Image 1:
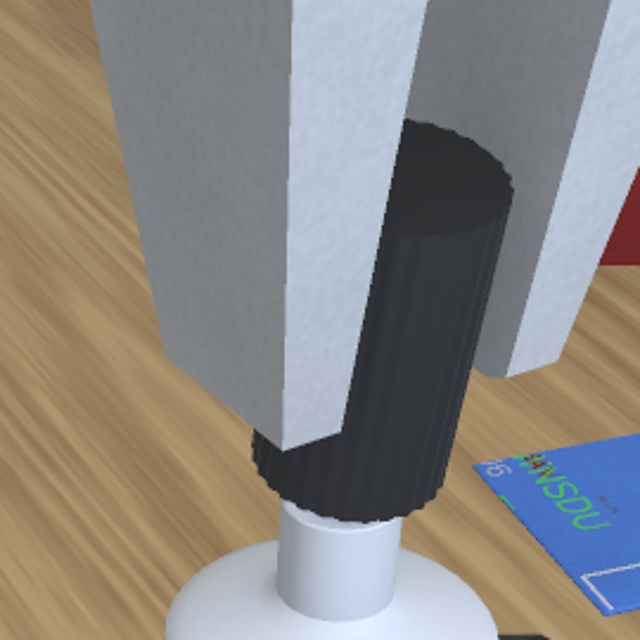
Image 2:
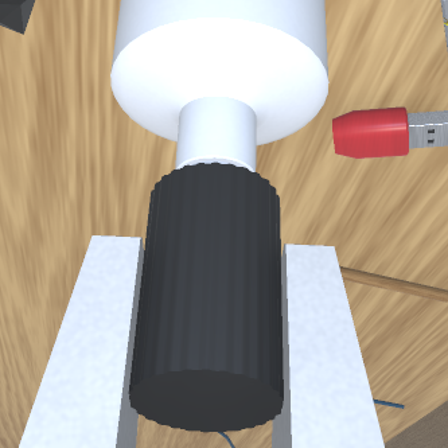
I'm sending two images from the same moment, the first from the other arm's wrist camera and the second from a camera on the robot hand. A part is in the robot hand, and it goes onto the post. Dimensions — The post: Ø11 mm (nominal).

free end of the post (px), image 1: [342, 496]
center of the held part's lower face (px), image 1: [348, 459]
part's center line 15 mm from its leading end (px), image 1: [377, 309]
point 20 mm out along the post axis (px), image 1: [359, 284]
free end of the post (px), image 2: [215, 177]
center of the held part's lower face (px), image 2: [214, 203]
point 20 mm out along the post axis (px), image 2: [208, 321]
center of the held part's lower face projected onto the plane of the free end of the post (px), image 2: [216, 175]
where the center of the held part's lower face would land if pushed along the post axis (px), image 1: [345, 500]
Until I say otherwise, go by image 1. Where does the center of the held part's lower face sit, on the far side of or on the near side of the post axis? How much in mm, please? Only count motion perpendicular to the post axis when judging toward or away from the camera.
near side, 1 mm
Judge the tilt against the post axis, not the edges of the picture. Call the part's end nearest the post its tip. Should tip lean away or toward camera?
toward
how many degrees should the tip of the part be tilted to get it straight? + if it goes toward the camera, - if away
+6°
